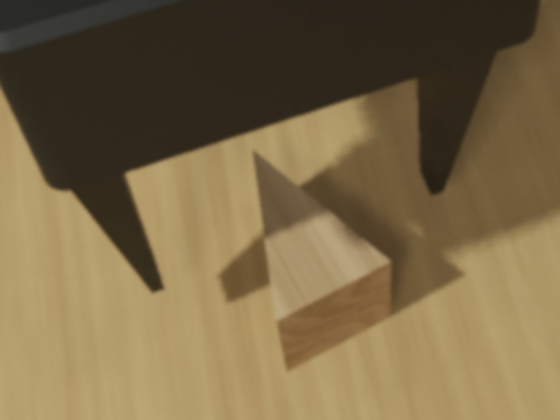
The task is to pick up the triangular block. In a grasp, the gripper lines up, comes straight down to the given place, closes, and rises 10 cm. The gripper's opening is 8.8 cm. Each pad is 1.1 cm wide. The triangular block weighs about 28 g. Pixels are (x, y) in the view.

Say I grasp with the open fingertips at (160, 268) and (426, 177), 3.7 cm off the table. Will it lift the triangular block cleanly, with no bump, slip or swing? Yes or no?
Yes
